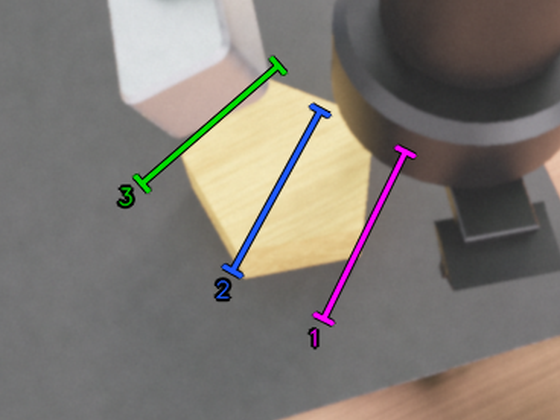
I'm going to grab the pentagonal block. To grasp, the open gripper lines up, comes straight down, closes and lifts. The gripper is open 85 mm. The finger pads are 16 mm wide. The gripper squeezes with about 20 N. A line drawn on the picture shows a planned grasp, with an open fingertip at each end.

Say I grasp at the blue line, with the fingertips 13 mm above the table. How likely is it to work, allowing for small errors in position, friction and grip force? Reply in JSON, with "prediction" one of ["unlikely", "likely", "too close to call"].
{"prediction": "likely"}
